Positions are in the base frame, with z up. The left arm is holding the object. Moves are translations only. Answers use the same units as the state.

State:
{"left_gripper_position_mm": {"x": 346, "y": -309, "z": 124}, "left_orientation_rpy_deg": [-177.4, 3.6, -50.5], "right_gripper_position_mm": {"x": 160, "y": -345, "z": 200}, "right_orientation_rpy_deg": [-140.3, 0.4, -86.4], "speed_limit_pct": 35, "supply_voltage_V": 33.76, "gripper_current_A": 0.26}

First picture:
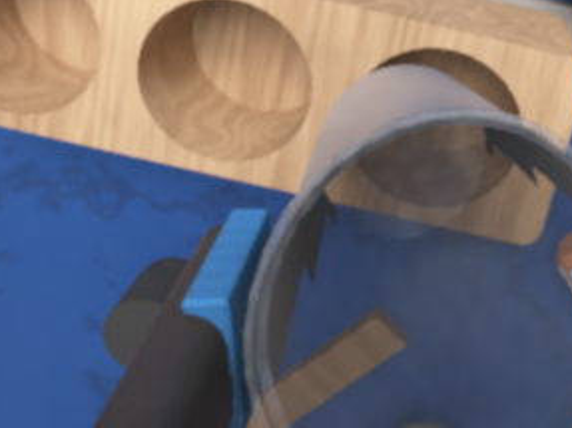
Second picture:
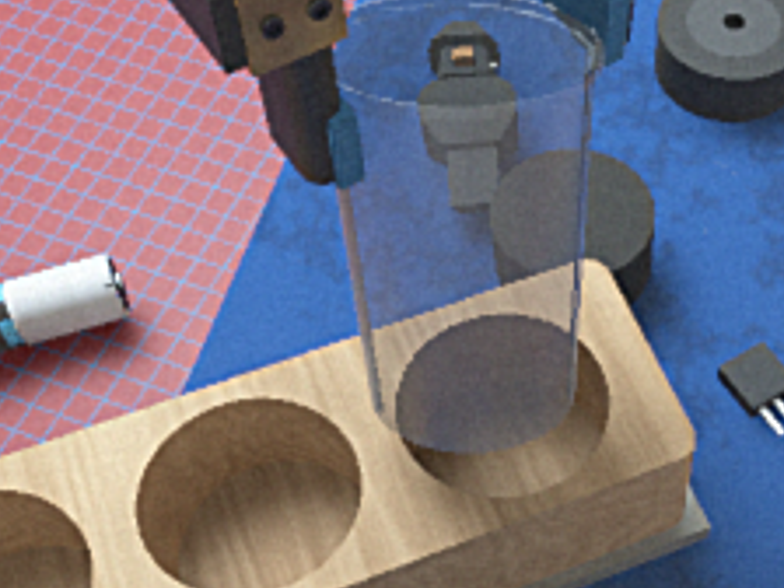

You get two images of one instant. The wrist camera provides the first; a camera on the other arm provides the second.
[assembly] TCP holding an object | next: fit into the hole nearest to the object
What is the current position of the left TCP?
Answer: {"x": 346, "y": -309, "z": 124}
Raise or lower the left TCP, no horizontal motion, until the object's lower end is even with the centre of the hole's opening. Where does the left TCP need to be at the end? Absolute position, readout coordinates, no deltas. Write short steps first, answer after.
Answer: Now at {"x": 346, "y": -309, "z": 124}
Move by {"x": 0, "y": 0, "z": -12}
x: 346 + 0 = 346
y: -309 + 0 = -309
z: 124 - 12 = 112
So: {"x": 346, "y": -309, "z": 112}
